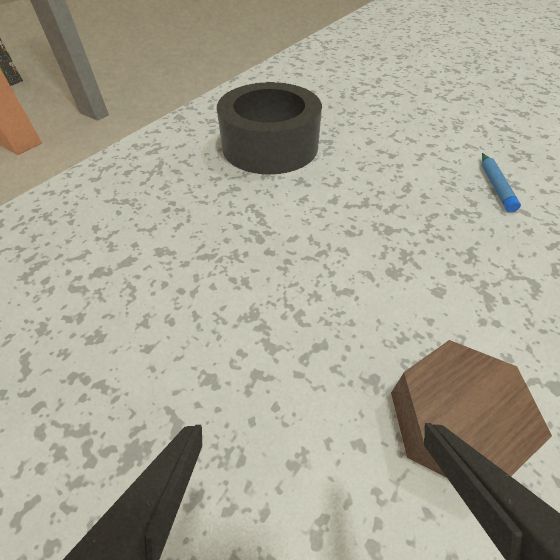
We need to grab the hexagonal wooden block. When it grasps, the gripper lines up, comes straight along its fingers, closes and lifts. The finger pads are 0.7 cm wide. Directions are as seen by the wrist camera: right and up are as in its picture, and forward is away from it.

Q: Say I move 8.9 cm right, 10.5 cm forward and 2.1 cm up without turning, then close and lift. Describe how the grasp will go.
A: The fingers miss it, and close on air.

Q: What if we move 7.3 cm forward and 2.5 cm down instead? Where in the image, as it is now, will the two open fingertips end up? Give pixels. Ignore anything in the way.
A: (233, 422) and (366, 421)

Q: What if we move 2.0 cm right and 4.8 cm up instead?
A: (268, 279) and (489, 278)

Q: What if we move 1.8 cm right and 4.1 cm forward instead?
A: (265, 392) and (426, 391)

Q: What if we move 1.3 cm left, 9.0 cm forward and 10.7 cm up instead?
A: (214, 173) and (335, 172)
